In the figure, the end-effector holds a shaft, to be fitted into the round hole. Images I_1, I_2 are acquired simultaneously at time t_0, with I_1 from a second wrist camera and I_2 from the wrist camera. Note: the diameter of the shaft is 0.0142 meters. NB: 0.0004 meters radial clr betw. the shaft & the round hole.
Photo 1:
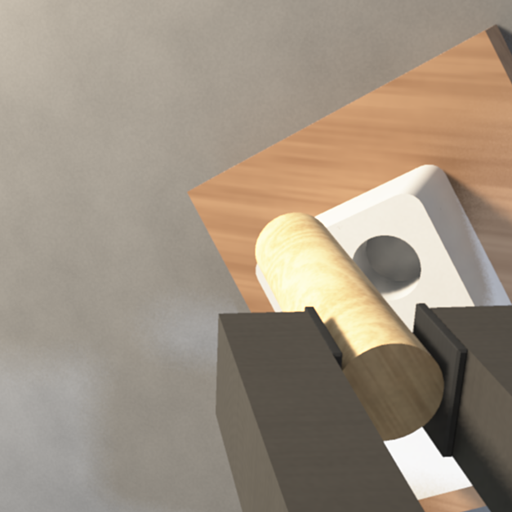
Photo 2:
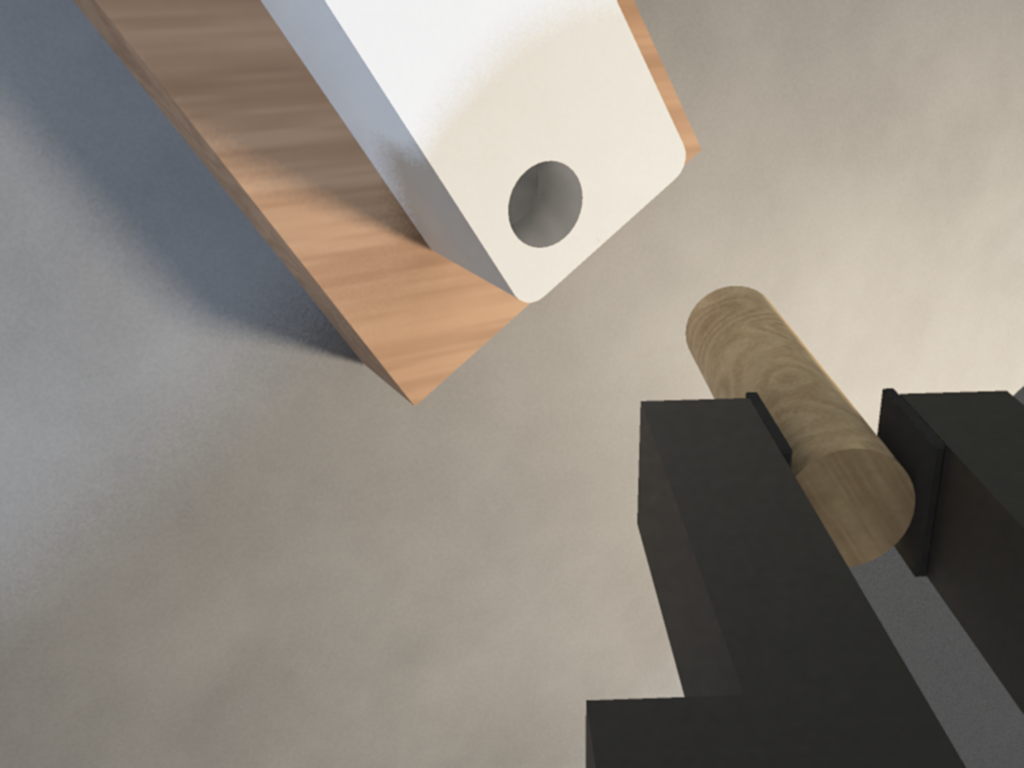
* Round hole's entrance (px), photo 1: (385, 268)
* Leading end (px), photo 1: (293, 249)
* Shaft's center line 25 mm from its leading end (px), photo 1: (327, 300)
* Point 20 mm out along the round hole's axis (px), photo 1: (365, 296)
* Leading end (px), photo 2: (732, 330)
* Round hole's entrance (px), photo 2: (546, 204)
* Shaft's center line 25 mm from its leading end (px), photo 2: (773, 393)
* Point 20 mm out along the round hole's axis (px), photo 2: (615, 233)
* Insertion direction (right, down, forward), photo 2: [-0.51, -0.35, 0.79]
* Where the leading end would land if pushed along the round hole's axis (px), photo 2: (597, 267)
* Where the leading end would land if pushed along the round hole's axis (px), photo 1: (340, 205)
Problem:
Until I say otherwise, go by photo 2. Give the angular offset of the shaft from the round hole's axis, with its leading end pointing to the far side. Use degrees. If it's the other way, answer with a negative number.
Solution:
+27
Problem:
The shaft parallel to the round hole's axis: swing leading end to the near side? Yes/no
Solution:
Yes
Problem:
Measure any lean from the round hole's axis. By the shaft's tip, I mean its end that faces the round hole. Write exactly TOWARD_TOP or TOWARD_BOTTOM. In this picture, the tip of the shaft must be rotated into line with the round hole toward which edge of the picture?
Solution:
TOWARD_BOTTOM
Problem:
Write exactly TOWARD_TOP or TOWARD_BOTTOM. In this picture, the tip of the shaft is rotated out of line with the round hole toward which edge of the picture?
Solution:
TOWARD_TOP
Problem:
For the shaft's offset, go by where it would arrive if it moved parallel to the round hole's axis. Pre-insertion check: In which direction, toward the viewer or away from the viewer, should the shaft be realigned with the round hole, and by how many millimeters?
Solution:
Toward the viewer, 15.7 mm
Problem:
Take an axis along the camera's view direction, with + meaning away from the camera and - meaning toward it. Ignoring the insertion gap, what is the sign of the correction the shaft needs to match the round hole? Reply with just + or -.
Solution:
-
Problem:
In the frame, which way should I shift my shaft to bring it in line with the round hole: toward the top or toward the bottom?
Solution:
top
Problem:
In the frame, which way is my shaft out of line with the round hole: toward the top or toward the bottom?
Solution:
bottom
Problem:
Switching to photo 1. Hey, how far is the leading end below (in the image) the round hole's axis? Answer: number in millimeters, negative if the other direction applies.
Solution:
-12.8
